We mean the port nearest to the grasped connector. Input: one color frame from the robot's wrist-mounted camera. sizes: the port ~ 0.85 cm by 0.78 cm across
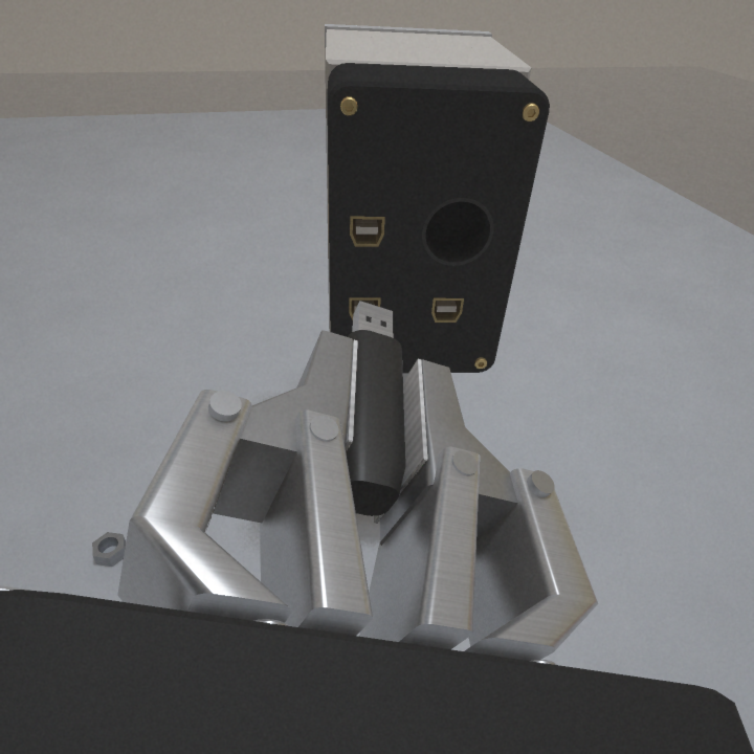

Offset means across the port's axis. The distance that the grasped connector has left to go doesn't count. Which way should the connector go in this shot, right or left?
It should go right.
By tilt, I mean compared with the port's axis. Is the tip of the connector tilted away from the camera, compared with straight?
No
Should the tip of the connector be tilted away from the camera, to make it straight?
Yes
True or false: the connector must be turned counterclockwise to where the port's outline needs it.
True
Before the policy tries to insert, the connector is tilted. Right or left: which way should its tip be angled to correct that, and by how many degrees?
Left, 5 degrees
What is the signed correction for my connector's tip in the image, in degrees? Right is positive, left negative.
-5°
